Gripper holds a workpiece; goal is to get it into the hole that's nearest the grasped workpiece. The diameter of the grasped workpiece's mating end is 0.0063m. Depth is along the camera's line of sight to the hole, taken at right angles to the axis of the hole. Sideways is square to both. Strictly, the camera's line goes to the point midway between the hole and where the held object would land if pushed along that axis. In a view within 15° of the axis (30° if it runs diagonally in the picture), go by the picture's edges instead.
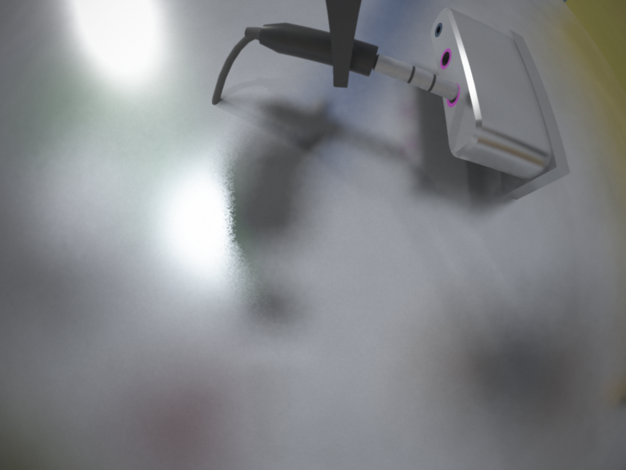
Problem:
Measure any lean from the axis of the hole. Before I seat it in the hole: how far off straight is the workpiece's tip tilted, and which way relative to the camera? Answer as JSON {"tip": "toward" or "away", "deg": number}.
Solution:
{"tip": "toward", "deg": 9.2}
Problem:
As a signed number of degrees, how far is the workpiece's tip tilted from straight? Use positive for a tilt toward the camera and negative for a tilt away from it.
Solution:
+9.2°
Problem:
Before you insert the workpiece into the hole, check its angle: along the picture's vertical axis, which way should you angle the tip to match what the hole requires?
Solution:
Up
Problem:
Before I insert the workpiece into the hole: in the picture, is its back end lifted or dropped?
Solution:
Lifted
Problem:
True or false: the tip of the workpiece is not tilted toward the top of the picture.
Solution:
True
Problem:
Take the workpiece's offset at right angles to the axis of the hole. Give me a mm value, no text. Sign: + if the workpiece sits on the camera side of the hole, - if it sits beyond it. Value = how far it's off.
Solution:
6.7
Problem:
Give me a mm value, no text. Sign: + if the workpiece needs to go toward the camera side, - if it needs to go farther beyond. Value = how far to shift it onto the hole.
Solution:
-6.7
